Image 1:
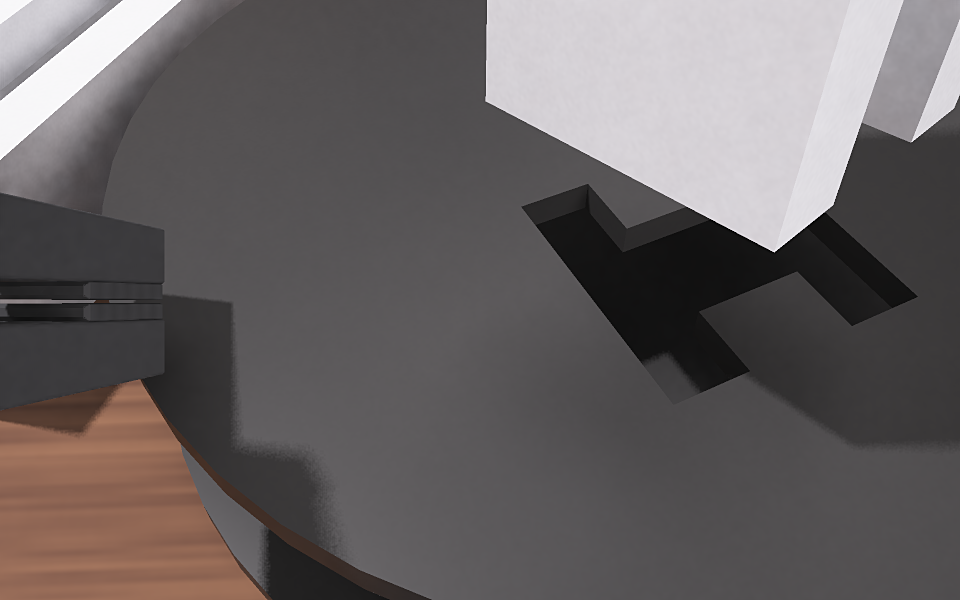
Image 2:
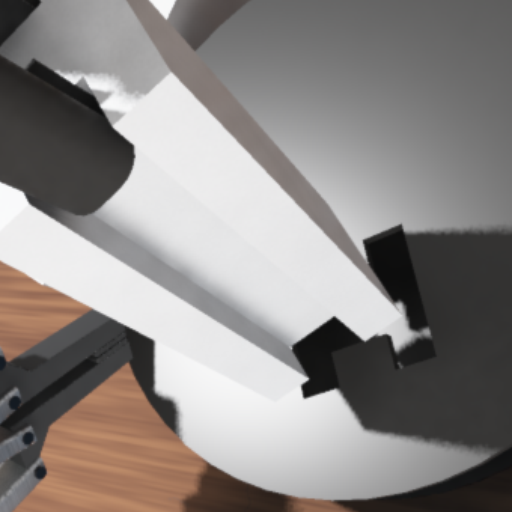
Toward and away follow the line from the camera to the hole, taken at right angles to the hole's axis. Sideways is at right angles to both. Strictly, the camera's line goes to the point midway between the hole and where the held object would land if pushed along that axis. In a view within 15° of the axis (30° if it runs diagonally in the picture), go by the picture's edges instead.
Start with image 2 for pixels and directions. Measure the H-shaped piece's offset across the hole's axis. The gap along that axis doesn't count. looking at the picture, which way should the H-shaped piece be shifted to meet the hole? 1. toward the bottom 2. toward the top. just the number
2
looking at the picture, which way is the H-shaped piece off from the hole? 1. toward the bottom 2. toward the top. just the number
1
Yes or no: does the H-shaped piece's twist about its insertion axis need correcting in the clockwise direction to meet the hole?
Yes
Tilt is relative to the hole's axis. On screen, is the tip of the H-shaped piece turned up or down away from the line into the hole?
down
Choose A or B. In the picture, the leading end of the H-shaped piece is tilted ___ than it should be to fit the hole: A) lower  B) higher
A
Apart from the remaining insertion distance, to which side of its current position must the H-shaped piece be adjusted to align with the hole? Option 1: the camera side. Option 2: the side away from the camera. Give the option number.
1
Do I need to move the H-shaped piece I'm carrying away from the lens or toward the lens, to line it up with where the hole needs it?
I need to move it toward the lens.
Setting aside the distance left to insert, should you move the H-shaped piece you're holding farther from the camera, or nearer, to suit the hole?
Nearer
